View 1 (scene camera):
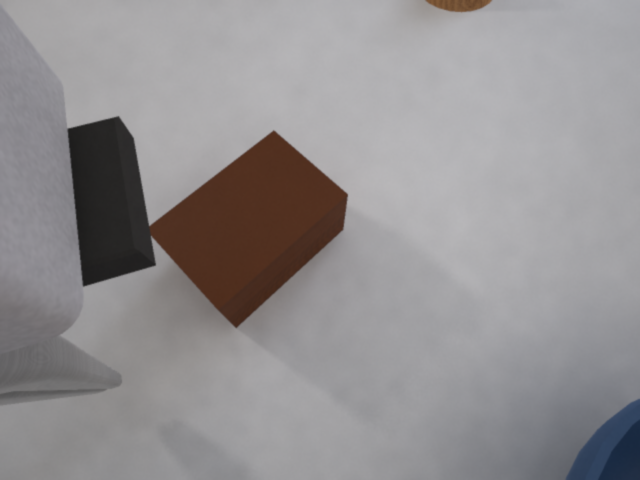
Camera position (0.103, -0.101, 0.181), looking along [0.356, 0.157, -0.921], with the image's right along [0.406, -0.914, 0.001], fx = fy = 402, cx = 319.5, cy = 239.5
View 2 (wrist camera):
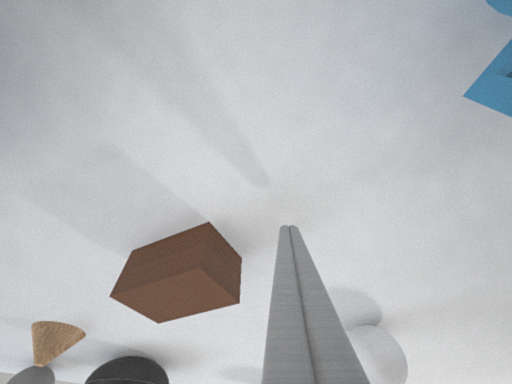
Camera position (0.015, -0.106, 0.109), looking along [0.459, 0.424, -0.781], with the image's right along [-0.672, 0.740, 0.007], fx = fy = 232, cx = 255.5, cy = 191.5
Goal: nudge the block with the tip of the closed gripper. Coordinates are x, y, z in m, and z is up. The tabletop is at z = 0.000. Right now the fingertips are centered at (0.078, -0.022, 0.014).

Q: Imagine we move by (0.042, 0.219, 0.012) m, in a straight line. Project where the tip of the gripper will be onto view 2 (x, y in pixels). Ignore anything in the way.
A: (403, 352)

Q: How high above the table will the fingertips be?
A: 0.026 m

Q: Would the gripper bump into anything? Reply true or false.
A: true

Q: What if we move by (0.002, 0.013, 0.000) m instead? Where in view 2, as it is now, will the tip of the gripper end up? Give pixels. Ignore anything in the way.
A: (299, 238)

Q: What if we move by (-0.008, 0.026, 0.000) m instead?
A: (325, 240)

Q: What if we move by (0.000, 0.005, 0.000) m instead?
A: (293, 231)
